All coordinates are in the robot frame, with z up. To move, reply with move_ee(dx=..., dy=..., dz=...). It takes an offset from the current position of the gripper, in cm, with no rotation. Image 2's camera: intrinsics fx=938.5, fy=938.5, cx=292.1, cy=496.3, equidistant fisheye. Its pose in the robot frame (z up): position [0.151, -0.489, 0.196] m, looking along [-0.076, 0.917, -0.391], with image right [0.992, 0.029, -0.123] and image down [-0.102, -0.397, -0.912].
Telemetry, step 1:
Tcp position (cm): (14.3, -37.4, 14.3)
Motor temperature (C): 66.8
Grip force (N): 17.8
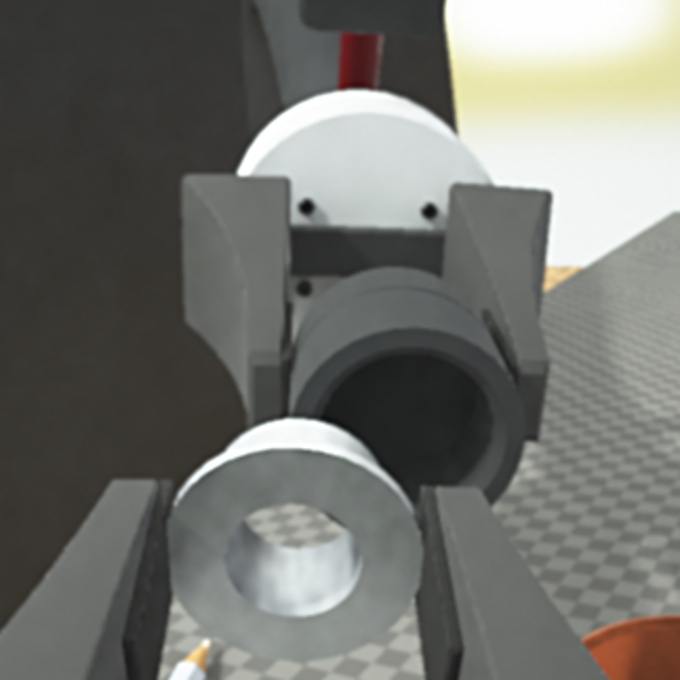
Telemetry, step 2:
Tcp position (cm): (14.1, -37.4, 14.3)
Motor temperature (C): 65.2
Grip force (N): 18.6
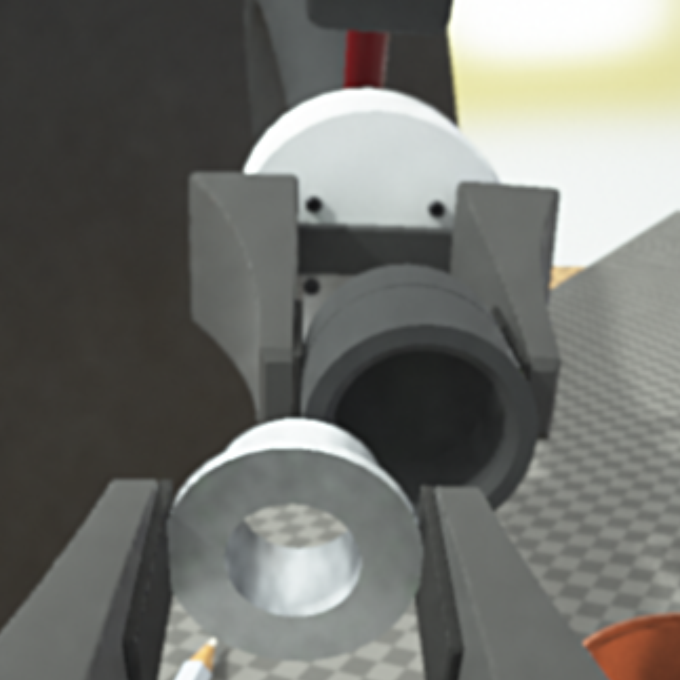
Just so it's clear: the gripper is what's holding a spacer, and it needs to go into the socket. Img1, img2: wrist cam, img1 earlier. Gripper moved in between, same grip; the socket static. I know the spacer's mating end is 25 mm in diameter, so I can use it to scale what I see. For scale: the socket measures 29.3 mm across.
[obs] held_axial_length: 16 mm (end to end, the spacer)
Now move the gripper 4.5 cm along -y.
move_ee(dx=0.0, dy=-4.5, dz=0.0)

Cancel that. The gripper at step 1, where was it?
(14.3, -37.4, 14.3)

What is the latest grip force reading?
18.6 N

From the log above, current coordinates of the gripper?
(14.1, -37.4, 14.3)
